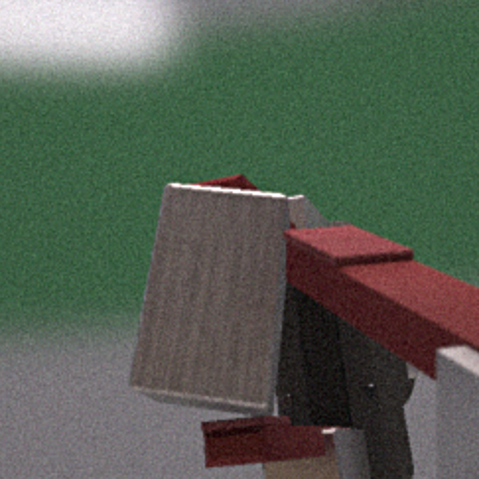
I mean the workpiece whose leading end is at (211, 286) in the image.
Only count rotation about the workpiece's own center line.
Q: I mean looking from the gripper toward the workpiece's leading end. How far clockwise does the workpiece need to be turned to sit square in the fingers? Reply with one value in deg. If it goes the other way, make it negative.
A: 12.3
